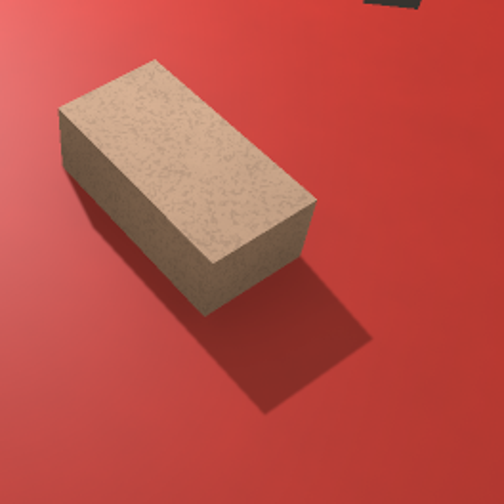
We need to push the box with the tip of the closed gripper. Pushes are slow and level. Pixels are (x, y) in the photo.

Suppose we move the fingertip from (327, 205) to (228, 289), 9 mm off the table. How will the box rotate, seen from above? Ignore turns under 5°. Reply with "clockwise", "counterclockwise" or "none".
clockwise
